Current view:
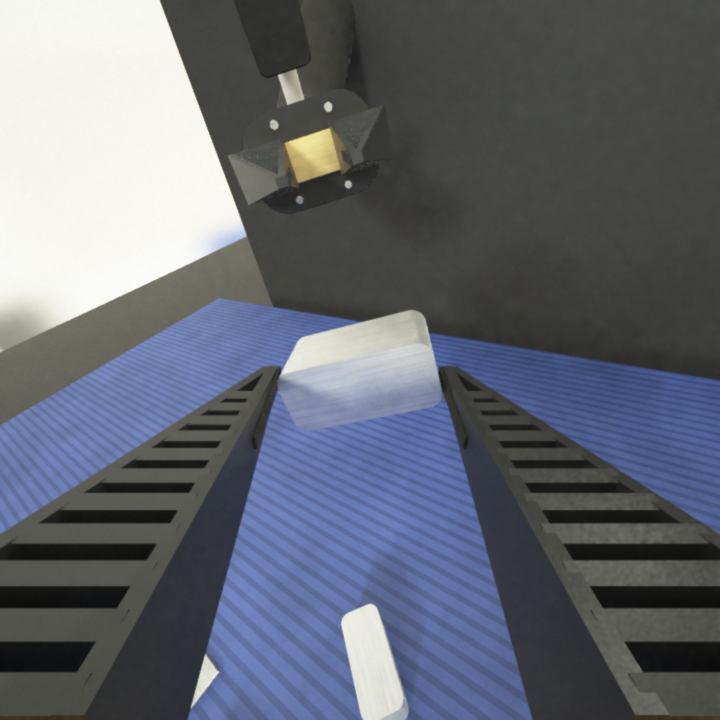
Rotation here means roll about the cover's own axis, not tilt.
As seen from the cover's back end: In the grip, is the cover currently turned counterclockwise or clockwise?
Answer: counterclockwise
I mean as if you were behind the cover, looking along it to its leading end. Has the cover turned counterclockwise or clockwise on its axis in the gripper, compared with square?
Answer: counterclockwise
